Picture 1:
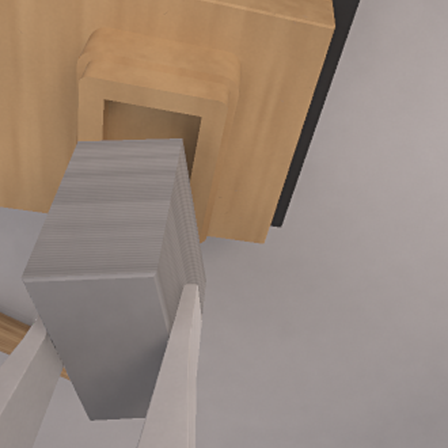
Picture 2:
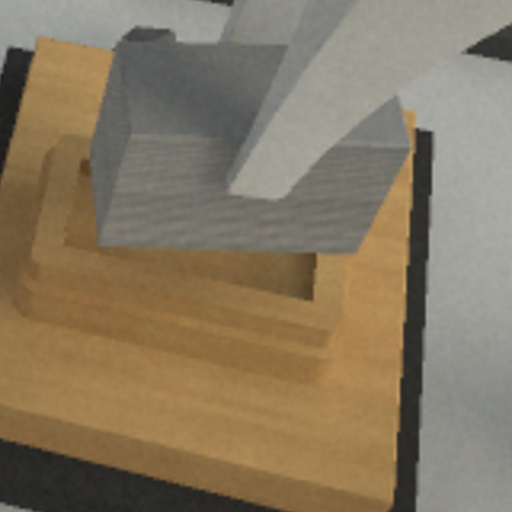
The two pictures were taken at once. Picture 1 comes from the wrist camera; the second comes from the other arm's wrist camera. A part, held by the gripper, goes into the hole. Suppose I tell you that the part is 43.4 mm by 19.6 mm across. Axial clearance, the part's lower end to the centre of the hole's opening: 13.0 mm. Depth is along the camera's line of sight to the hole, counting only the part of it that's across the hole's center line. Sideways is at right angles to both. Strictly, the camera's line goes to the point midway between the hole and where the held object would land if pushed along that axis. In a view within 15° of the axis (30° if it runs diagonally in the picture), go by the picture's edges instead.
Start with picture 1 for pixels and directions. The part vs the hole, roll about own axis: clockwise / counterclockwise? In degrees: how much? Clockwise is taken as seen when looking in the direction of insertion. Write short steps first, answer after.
Across its leading end, its midline runs from [105, 218] to [193, 215]
Matched to the hole, that would run from [104, 211] to [193, 222]
So it's rolled about 14° counterclockwise
=> counterclockwise, 14°

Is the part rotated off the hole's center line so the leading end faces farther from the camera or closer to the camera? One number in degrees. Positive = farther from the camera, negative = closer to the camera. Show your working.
Leading end at [149, 217]
30 mm back along its center line: [120, 344]
If it were straight, that would be at [117, 347]
The difference has a component of 3.4 px closer to the camera
At about 3.03 px/mm, that's 3.4 / 3.03 = 1.1 mm
Its back end leans asin(1.1 / 30) = 2° that way, so its leading end points farther from the camera
=> 2

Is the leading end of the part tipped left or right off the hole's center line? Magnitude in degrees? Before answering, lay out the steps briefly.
Leading end at [149, 217]
30 mm back along its center line: [120, 344]
If it were straight, that would be at [117, 347]
The difference has a component of 2.1 px right
At about 5.95 px/mm, that's 2.1 / 5.95 = 0.4 mm
Its back end leans asin(0.4 / 30) = 1° that way, so its leading end points left
=> left, 1°

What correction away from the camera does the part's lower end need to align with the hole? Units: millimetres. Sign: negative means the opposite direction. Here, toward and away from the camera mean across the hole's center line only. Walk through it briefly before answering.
Picture 1: leading end at [149, 217], hole at [145, 180]
Picture 2: leading end at [218, 203], hole at [192, 227]
Let g be the gap along the axis, d the offset away from picture 1's camera, and s the offset to the right in picture 1
s ≈ 2.8 mm
In picture 1 it looks 7.3 mm out along the axis: 0.73 g + 0.69 d - 0.01 s = 7.3
In picture 2 it looks 3.0 mm across the axis (right is positive): -1.0 d + 0.01 s = 3.0
Solving: g = 12.8 mm, d = -3.0 mm
=> 3.0

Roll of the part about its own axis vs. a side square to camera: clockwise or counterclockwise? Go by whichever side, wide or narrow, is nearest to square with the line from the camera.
counterclockwise

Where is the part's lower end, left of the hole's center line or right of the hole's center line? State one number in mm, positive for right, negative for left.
2.8

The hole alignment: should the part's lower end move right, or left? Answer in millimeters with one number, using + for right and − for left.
-2.8
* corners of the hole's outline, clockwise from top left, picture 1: [104, 99], [201, 116], [178, 245], [97, 234]
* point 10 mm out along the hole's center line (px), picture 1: [136, 212]
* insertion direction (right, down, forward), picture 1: [-0.03, -0.64, 0.77]
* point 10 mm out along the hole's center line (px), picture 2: [201, 195]
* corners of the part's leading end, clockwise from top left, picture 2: [91, 155], [332, 163], [351, 253], [100, 245]
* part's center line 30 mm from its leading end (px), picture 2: [257, 100]
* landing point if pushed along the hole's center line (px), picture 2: [206, 244]
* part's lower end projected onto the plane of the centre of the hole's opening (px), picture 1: [160, 174]

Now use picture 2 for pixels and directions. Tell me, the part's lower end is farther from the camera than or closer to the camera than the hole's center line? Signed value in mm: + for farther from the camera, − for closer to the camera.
-2.8

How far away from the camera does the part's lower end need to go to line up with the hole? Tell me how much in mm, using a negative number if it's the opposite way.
2.8
